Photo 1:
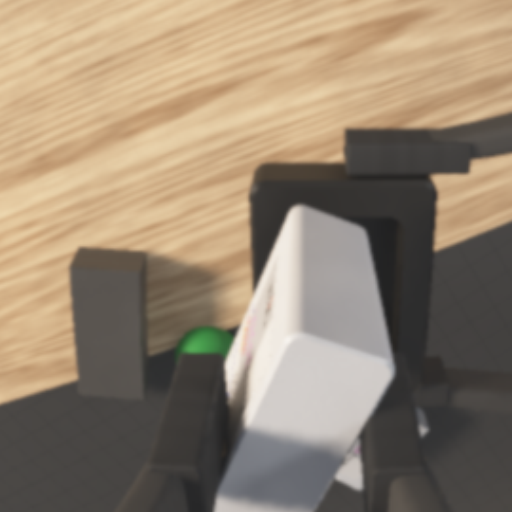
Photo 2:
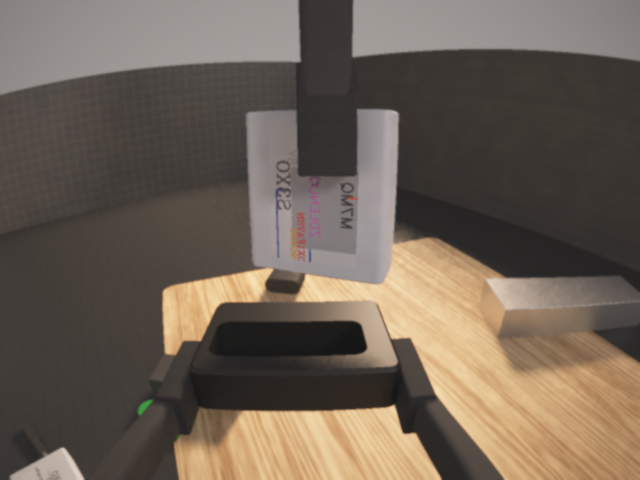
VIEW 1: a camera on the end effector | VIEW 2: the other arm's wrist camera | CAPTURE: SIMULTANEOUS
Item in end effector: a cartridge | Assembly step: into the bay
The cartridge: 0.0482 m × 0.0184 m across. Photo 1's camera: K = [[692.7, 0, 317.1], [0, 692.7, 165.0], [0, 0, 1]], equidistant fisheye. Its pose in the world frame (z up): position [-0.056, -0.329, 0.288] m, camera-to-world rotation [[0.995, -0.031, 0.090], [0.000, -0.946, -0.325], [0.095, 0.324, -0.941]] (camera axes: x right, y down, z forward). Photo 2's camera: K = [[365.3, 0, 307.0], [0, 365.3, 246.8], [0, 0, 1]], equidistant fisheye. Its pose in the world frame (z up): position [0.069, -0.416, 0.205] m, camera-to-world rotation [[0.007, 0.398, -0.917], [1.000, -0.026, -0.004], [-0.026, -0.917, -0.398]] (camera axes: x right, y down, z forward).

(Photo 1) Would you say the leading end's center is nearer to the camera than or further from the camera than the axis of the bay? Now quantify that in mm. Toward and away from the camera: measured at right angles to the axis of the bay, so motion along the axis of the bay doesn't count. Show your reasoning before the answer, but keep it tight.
Photo 1: leading end at (292, 303), bay at (359, 306)
Photo 2: leading end at (321, 266), bay at (288, 337)
Let g be the gap along the axis, d the offset away from photo 1's camera, and s the offset to the right in photo 1
s ≈ -16.6 mm
In photo 1 it looks -2.4 mm out along the axis: 0.5 g + 0.86 d + 0.08 s = -2.4
In photo 2 it looks 24.8 mm out along the axis: 0.85 g + 0.02 d - 0.53 s = 24.8
Solving: g = 19.1 mm, d = -12.4 mm
Answer: 12.4 mm nearer
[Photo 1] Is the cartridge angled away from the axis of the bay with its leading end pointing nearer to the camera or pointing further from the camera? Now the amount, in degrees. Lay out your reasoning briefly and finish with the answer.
If it were straight, the cartridge would be seen about 30° from end-on
It's seen about 29° from end-on
Its rear end leans 30 - 29 = 1° nearer to the camera, so its leading end points further from the camera
Answer: 1 degree further
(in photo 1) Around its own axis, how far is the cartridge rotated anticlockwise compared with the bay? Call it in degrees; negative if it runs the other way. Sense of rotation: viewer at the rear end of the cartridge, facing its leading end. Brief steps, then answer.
Across its leading end, its midline runs from (258, 291) to (326, 314)
Matched to the bay, that would run from (256, 303) to (329, 302)
So it's rolled about 22° clockwise
Answer: -22
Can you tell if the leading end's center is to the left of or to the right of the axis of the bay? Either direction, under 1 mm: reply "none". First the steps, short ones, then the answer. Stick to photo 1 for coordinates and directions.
Leading end at (292, 303), bay at (359, 306)
Gap along the axis ≈ 19.1 mm
Pushed straight in, it lands at (295, 266)
Its miss has a component of 63.0 px to the left
Scale that way ≈ 3.79 px/mm
Offset = 63.0 / 3.79 = 16.6 mm
Answer: left
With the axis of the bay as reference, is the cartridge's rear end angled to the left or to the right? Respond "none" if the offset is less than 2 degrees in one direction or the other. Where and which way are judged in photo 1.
none
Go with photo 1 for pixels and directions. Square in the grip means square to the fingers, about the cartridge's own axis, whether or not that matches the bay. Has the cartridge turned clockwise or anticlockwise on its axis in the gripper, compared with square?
clockwise
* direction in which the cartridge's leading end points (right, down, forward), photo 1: [-0.02, -0.31, 0.95]
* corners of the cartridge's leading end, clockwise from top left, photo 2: (252, 265), (273, 250), (390, 266), (381, 285)
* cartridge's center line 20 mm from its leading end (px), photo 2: (321, 212)
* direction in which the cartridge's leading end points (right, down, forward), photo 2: [0.01, 0.95, 0.33]
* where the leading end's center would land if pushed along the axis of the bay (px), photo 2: (321, 313)
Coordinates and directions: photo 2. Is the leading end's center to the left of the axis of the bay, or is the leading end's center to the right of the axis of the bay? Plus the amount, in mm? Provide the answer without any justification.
12.1 mm right
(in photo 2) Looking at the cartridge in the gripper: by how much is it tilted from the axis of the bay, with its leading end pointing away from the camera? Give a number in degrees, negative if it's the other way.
1
